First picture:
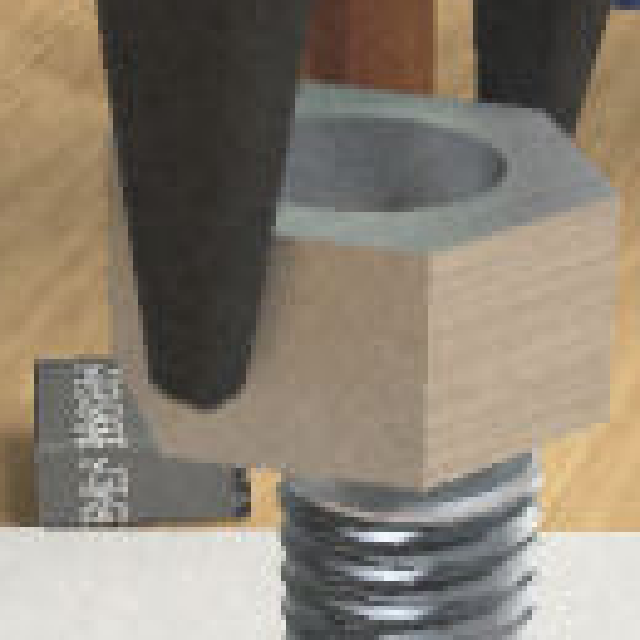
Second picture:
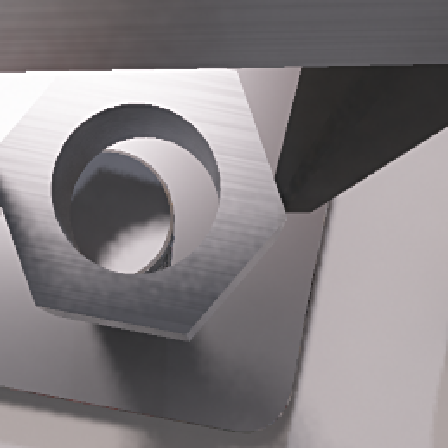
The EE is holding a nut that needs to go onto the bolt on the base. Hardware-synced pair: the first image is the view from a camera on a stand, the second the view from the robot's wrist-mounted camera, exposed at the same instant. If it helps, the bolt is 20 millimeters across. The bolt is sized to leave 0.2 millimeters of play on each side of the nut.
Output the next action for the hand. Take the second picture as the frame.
Swing the nut's tail end 3° right, pivoting on its leading end. Shift the nut 6 mm left and 1 mm toward the top of the picture. Then slide it straight on.
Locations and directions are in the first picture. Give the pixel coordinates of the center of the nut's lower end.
(356, 389)
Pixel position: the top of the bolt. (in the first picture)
(409, 449)
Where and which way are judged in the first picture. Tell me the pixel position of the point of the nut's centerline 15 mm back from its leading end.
(360, 189)
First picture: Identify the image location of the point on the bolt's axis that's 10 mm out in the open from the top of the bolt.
(409, 324)
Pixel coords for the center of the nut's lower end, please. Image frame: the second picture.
(144, 213)
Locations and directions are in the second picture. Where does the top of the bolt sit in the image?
(106, 215)
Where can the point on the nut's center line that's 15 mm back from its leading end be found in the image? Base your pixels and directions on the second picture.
(136, 191)
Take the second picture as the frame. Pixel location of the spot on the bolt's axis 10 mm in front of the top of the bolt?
(102, 202)
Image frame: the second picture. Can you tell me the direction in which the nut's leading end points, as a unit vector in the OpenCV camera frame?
[0.02, 0.00, 1.00]
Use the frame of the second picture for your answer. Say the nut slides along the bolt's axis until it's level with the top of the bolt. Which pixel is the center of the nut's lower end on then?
(145, 221)
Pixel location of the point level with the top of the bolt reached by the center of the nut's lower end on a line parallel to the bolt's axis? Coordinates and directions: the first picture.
(358, 474)
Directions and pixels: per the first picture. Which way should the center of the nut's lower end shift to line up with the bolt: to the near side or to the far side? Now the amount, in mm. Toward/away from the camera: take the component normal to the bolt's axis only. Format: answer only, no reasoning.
Far side, 4 mm
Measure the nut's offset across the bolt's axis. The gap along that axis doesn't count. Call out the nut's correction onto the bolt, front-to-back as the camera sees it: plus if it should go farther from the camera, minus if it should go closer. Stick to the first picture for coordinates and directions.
+4 mm
